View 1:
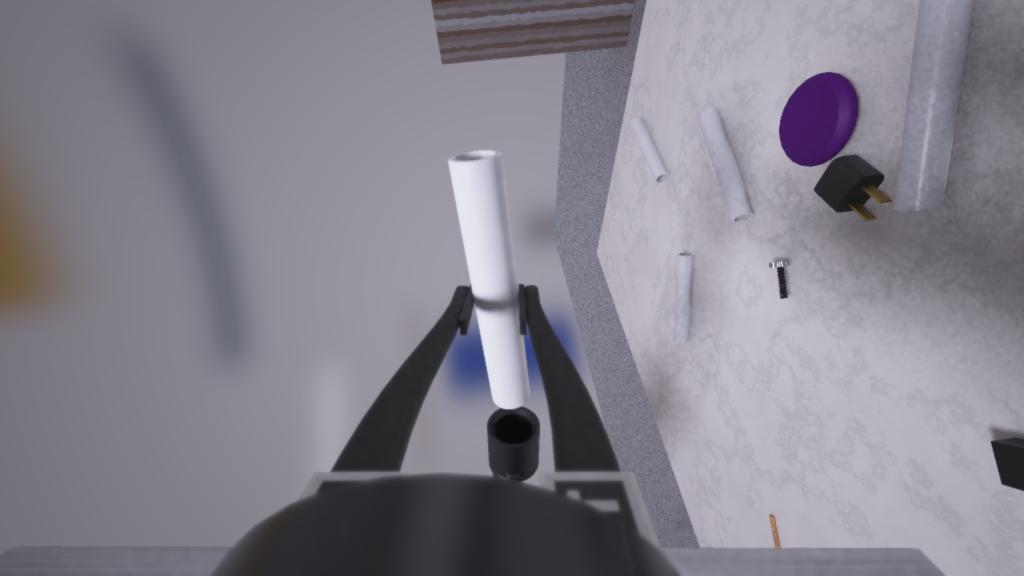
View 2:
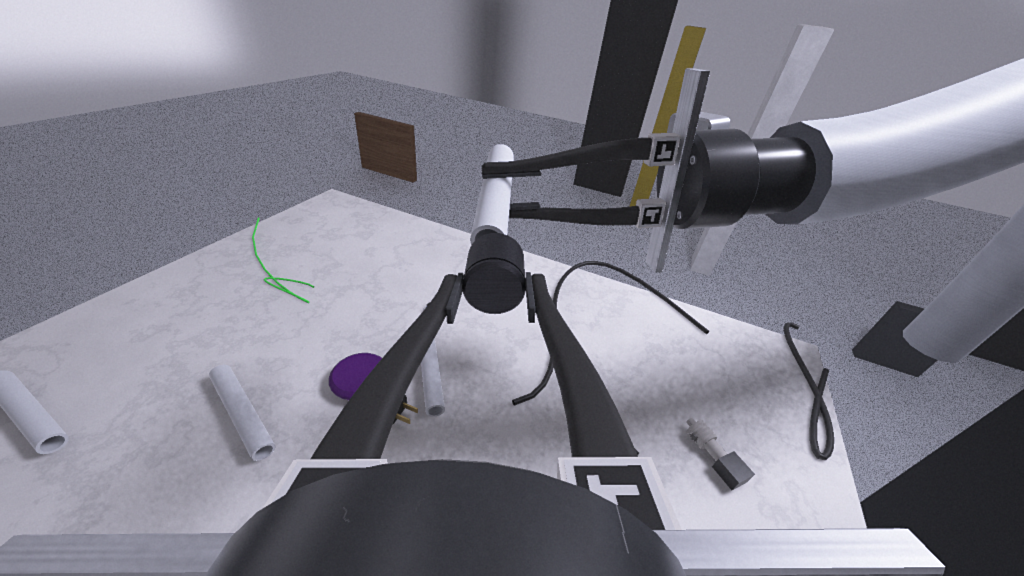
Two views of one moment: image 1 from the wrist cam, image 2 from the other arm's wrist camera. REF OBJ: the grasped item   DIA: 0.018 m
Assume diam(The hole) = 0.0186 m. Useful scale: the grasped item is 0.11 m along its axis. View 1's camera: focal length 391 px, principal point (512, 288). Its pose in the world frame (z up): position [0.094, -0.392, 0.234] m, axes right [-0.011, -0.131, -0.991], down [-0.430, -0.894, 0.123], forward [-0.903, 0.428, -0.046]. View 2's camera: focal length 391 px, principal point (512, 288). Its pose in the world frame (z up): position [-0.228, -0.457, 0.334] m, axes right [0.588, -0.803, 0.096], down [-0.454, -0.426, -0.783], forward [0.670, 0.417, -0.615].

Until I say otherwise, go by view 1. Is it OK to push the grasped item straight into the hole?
No. Tilt the grasped item's tail end 5.8° to the right and 2.1° away from the viewer, pivoting on its leading end. Shift the grasped item 0.9 mm to the right and 4.2 mm toward the viewer. Then guide it straight in.
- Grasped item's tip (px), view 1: (511, 394)
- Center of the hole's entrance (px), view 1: (513, 425)
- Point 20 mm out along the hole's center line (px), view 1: (513, 394)
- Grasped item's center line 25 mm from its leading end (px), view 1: (505, 353)
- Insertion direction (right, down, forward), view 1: [0.01, 0.88, 0.47]
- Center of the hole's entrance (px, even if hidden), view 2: (495, 258)
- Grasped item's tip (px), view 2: (488, 241)
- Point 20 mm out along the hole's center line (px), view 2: (497, 238)
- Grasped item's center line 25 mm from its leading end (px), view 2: (492, 215)
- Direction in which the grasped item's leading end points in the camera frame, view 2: [-0.03, 0.63, -0.77]
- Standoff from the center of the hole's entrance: 15.8 mm
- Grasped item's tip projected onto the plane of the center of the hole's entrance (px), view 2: (486, 256)
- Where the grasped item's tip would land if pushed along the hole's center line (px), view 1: (511, 418)
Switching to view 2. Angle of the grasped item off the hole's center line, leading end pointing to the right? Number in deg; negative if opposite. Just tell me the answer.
-1.5
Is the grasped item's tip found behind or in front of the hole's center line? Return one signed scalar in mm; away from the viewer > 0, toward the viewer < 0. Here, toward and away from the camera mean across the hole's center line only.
-0.5
